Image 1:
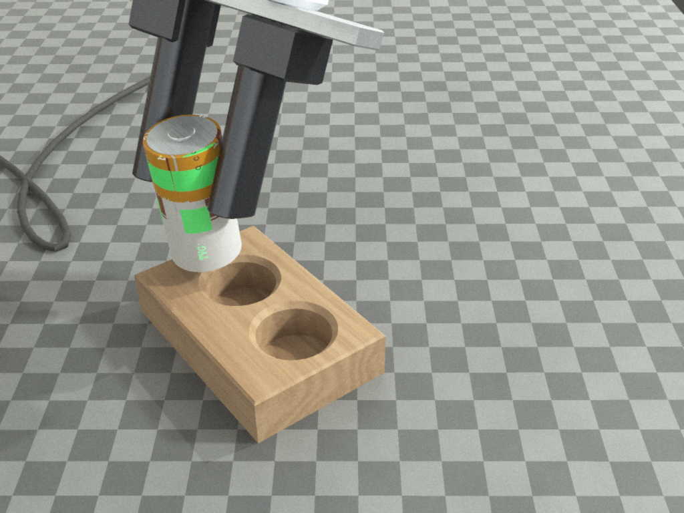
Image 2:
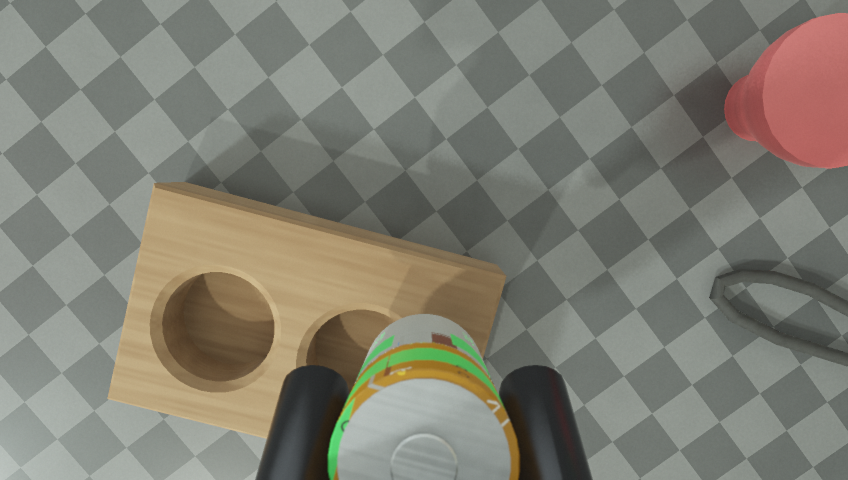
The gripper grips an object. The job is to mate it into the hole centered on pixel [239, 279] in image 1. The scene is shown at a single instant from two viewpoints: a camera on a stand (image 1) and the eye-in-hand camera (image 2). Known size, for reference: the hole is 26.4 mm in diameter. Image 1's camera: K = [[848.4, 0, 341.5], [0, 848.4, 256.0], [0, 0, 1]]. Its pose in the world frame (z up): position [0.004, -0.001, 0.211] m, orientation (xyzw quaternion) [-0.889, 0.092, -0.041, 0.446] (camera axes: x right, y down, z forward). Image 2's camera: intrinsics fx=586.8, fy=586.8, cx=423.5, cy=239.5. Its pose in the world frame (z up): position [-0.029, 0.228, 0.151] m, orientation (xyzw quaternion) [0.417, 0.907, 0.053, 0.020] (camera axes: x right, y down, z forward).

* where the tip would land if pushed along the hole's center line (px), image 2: (423, 360)
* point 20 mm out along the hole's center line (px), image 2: (350, 399)
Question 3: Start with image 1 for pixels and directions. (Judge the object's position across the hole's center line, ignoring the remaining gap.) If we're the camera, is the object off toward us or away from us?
away from us
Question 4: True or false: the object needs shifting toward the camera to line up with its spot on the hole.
True
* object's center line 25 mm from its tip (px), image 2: (423, 407)
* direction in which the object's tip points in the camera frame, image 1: [0.06, 0.75, 0.66]
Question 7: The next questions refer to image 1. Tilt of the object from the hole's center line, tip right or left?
right
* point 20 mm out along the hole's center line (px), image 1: (235, 234)
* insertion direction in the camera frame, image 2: [-0.01, -0.11, 0.99]
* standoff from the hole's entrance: 8.0 mm
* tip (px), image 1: (206, 249)
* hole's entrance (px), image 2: (360, 366)
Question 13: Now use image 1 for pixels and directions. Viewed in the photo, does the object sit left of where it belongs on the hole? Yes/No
Yes
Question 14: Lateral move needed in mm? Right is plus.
10.8 mm
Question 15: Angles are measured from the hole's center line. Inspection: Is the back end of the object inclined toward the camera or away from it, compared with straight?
The back end is inclined 4° toward the camera.
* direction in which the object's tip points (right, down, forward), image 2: [0.00, -0.02, 1.00]
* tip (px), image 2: (423, 372)
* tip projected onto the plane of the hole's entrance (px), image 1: (208, 266)
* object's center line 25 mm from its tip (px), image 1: (194, 195)
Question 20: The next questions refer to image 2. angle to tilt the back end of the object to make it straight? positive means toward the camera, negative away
-5°
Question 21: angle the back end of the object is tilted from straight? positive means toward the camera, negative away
+5°
